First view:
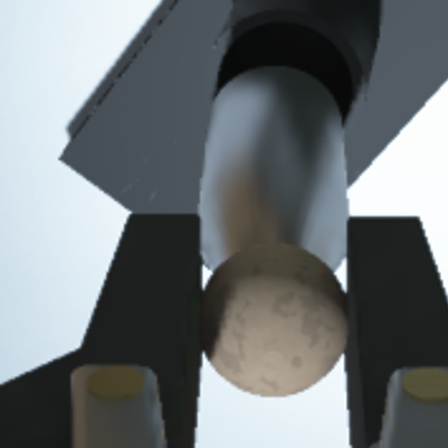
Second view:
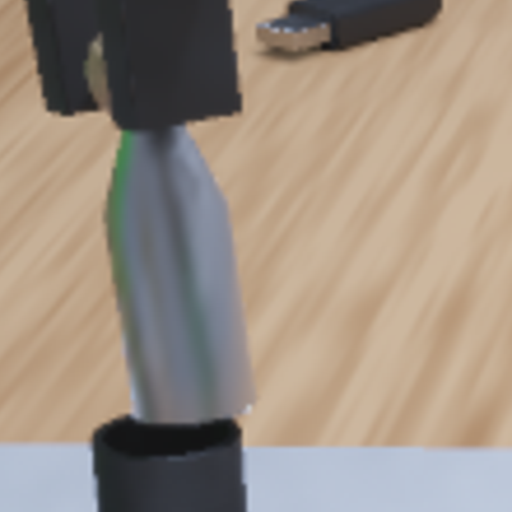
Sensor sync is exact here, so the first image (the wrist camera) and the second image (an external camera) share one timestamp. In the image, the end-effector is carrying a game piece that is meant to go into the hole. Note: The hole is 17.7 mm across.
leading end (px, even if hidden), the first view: (274, 128)
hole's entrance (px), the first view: (284, 88)
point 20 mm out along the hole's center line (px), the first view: (262, 153)
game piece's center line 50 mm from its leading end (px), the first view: (273, 328)
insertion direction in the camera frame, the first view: [0.14, -0.53, 0.84]
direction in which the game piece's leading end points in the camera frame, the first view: [0.00, -0.52, 0.85]
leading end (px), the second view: (196, 410)
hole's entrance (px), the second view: (166, 434)
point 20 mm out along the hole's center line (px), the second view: (155, 300)
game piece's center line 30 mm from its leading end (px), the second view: (164, 202)
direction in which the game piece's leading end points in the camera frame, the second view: [0.07, 0.94, 0.32]
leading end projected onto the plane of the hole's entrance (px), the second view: (197, 429)
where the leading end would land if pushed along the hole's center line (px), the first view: (277, 119)
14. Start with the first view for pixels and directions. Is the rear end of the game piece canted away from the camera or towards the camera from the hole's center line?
towards
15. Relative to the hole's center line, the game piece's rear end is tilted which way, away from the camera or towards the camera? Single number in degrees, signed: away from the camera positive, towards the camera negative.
-3
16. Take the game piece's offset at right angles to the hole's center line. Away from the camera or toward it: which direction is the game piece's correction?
Toward the camera.
